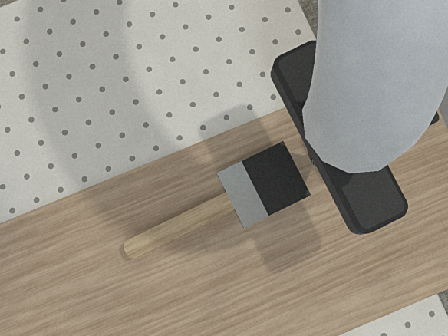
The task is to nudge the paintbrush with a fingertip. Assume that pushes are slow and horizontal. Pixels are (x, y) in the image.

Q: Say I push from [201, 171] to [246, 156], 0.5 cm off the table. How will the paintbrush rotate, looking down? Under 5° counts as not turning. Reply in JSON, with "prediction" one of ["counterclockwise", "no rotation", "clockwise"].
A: {"prediction": "no rotation"}
